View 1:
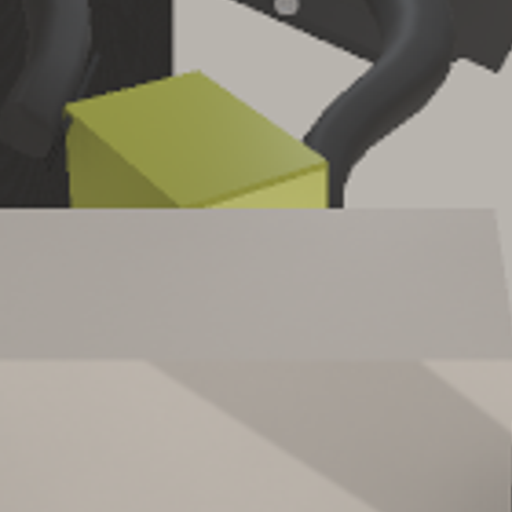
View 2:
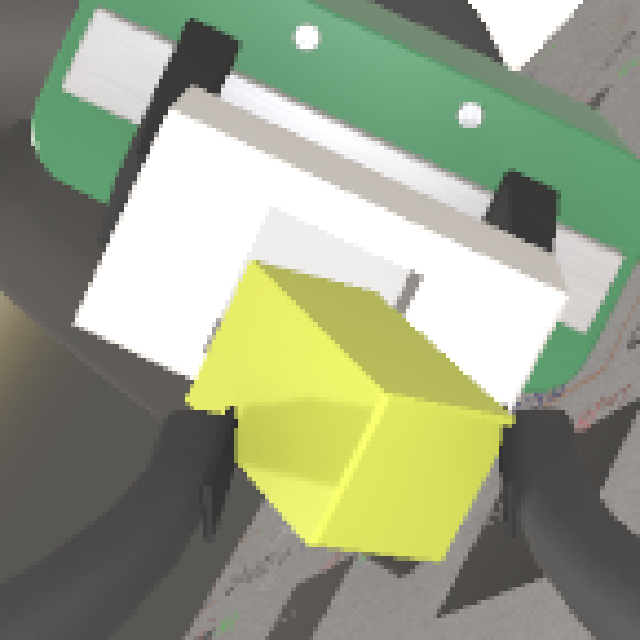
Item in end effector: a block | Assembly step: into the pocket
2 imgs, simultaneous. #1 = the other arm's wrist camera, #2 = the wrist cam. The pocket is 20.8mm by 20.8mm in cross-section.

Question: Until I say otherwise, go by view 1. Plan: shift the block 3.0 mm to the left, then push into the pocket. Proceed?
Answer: No. Tilt the block's tail end 34° to the right and 7° toward the viewer, pivoting on its tip. Then make that move, and guide it straight in.

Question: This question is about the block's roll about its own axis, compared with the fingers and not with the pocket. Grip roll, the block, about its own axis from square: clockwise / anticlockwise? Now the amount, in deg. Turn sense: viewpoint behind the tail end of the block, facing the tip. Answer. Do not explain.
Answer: Clockwise, 31°
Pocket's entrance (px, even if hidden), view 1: (220, 342)
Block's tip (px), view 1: (260, 259)
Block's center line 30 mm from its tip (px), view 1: (136, 153)
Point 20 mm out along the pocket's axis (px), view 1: (237, 233)
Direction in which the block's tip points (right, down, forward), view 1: [0.57, 0.28, -0.77]
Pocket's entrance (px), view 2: (311, 314)
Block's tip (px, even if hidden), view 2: (279, 342)
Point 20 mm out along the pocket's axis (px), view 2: (302, 359)
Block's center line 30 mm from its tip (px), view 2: (413, 481)
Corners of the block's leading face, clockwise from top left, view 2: (250, 262), (367, 292), (307, 416), (189, 393)
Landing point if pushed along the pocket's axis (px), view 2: (288, 308)
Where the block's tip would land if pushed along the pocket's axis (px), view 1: (250, 347)

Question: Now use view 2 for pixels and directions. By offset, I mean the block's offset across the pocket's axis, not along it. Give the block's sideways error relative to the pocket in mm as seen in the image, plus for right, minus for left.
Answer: -2.9 mm

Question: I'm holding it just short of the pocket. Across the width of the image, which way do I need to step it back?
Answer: To the right.
